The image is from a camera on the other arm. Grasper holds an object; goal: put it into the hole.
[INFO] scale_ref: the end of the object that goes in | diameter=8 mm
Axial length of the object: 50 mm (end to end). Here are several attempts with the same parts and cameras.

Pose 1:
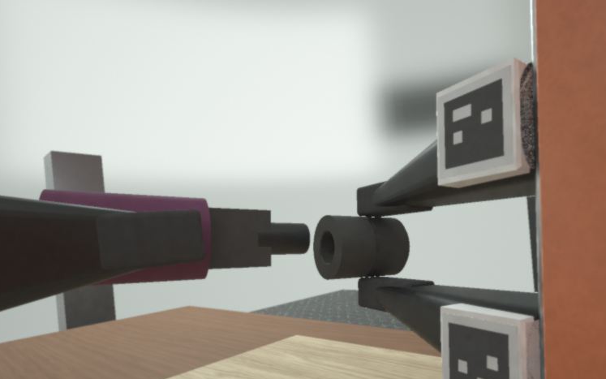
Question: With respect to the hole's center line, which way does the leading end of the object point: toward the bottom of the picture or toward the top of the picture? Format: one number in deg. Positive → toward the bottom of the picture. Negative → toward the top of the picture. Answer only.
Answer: 0
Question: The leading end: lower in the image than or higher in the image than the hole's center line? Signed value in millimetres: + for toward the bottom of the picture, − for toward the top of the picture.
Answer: -2.4
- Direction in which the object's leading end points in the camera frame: [0.82, 0.00, 0.57]

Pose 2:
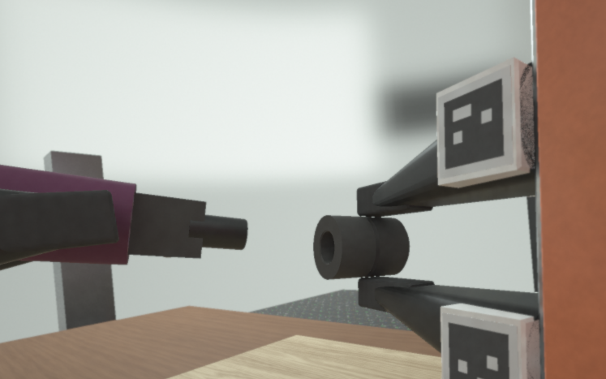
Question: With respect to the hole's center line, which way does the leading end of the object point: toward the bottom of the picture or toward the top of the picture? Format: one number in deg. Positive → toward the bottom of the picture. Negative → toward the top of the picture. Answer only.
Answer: 5
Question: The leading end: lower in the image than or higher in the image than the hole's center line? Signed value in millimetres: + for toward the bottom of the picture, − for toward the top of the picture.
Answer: -3.5
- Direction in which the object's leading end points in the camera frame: [0.84, 0.09, 0.54]

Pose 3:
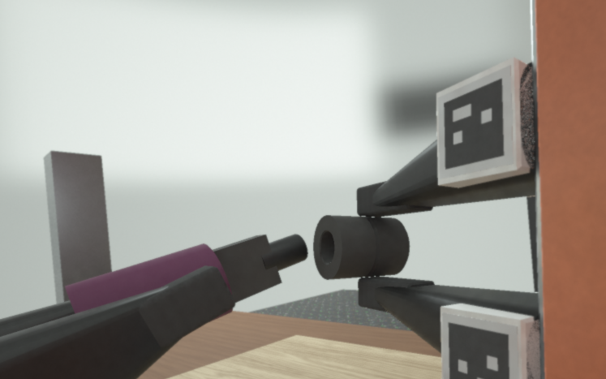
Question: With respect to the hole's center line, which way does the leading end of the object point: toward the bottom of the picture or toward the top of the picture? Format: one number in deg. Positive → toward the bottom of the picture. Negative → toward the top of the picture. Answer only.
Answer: -18
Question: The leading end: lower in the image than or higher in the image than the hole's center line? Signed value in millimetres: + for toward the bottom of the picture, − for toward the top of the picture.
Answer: -0.2
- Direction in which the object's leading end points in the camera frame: [0.72, -0.31, 0.63]
